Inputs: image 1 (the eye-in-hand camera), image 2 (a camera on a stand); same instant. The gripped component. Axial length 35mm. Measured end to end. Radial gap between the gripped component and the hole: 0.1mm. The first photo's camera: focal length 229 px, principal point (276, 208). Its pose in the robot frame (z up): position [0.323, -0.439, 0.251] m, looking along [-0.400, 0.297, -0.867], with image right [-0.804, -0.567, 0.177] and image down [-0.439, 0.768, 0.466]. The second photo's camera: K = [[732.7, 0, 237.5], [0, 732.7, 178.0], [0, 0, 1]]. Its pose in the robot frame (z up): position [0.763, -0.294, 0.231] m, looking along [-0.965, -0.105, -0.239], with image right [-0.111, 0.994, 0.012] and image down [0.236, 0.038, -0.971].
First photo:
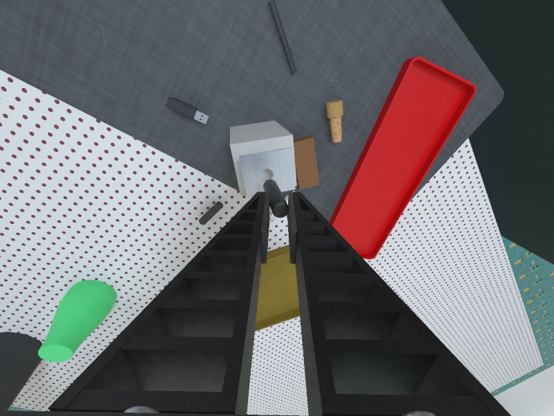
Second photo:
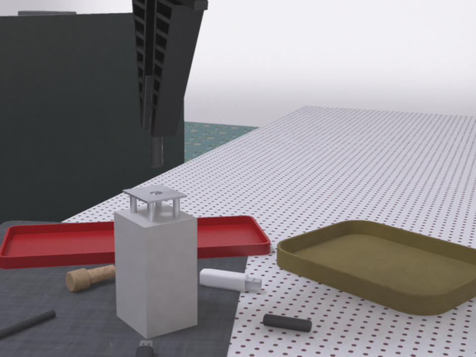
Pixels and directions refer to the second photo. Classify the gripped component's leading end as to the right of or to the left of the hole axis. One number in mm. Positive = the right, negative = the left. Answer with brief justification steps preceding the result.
Tip at (156, 166), hole at (156, 192)
Gap along the axis ≈ 19.2 mm
Pushed straight in, it lands at (156, 193)
Its miss has a component of 0.5 px to the right
Scale that way ≈ 1.43 px/mm
Offset = 0.5 / 1.43 = 0.3 mm
Answer: 0.3
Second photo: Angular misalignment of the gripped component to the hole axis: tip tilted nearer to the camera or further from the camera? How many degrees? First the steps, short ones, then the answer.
If it were straight, the gripped component would be seen about 77° from end-on
It's seen about 78° from end-on
Its rear end leans 78 - 77 = 1° further from the camera, so its tip points nearer to the camera
Answer: 1 degree nearer
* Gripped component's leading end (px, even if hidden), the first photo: (269, 185)
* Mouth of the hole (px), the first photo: (266, 175)
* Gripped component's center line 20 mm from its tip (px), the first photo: (275, 198)
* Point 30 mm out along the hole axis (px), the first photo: (273, 192)
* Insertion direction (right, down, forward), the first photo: [-0.18, -0.47, 0.87]
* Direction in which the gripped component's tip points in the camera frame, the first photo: [-0.19, -0.46, 0.87]
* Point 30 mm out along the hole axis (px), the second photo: (155, 151)
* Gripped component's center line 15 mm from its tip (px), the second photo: (155, 145)
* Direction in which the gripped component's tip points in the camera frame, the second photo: [-0.01, 0.97, 0.23]
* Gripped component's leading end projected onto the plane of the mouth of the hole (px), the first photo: (265, 175)
